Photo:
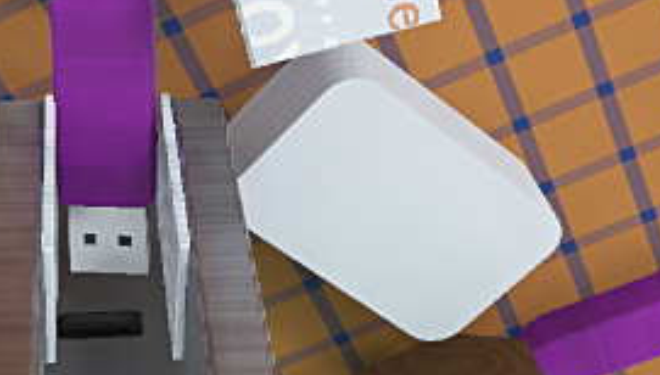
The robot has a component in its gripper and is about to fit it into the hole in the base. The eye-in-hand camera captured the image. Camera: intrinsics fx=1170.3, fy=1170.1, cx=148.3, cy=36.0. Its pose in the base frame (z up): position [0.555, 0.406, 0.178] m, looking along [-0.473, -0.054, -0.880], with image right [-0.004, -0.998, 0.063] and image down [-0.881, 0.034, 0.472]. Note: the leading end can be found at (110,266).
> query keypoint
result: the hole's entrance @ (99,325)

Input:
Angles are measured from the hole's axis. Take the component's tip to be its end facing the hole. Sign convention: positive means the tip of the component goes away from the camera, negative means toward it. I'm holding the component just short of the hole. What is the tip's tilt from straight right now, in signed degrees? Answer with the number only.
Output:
-11
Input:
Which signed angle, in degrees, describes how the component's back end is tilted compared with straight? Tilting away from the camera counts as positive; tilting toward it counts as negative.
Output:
+11°
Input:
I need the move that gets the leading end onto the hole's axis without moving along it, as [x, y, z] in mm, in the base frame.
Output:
[0.0, 2.0, 2.6]
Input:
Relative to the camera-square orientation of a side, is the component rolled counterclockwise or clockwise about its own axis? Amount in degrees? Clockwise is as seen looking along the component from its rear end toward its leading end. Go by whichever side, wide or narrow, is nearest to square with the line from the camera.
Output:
Clockwise, 9°
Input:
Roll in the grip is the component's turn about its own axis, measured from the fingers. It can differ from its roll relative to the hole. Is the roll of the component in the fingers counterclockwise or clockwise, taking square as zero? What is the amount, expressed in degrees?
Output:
Clockwise, 11°
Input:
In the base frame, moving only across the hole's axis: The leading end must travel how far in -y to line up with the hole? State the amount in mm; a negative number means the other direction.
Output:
-2
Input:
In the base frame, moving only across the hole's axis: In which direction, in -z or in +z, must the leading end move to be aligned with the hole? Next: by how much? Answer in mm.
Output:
+z, 3 mm
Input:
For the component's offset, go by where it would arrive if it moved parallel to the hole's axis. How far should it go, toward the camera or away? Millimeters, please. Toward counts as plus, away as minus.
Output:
+3 mm
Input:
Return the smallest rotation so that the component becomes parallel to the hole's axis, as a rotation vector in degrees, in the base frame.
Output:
[0, -11, 0]
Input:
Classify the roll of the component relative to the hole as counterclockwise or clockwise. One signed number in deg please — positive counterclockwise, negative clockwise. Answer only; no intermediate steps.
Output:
-10
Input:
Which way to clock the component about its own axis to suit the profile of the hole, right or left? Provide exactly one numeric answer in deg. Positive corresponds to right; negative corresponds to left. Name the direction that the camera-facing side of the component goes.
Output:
10
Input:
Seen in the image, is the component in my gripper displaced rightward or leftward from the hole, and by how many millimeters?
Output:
Rightward, 2 mm
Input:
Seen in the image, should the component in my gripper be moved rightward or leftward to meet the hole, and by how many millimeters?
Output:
Leftward, 2 mm
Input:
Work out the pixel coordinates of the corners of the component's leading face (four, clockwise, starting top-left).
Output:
(75,258), (151,261), (147,275), (69,272)
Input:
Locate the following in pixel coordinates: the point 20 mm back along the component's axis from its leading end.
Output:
(107,146)
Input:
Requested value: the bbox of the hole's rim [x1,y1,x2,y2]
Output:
[59, 312, 140, 338]
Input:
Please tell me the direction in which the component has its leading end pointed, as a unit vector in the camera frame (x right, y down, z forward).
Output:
[0.02, 0.96, 0.29]
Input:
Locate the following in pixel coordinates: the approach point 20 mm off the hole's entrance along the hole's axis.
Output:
(96,221)
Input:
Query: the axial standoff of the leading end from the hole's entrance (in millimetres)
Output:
9 mm
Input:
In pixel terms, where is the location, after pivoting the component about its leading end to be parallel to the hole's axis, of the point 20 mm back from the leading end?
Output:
(108,159)
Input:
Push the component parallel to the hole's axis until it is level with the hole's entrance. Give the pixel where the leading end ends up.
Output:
(111,313)
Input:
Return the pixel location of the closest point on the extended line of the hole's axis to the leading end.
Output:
(98,278)
